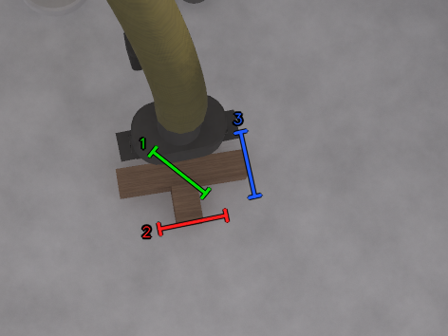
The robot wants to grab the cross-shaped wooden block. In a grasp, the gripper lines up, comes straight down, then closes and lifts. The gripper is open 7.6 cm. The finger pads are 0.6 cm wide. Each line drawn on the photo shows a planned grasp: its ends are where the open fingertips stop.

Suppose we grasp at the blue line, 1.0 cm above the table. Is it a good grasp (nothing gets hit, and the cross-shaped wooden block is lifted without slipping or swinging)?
No
